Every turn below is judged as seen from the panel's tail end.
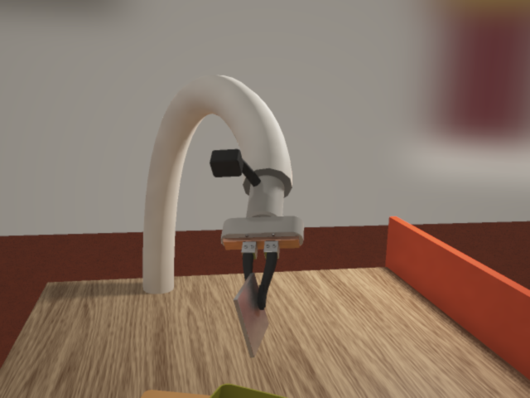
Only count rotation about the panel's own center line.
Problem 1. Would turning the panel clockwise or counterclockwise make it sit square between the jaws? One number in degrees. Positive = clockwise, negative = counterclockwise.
-11

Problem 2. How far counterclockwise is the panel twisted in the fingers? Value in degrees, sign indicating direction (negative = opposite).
-11

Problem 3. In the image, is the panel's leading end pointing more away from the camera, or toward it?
Toward
